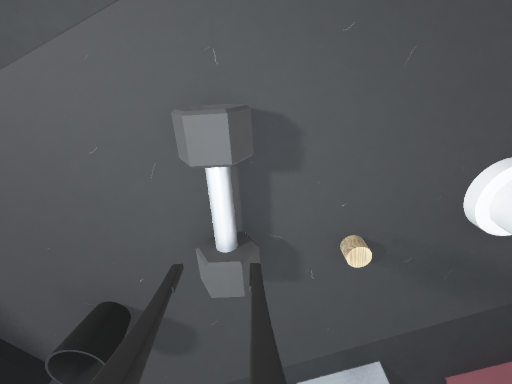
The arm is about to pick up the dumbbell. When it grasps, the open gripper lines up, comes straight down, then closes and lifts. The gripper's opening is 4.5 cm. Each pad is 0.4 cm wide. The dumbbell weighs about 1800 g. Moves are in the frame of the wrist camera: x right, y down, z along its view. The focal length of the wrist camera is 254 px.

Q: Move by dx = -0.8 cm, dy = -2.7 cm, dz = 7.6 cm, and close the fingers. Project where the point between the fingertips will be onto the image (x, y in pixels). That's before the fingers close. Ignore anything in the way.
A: [220, 215]

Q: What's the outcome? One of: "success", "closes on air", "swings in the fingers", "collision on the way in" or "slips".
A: closes on air

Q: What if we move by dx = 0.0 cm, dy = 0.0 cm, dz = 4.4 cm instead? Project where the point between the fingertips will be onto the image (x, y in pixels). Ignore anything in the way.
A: [224, 250]

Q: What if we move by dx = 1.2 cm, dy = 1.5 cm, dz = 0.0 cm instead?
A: [234, 287]
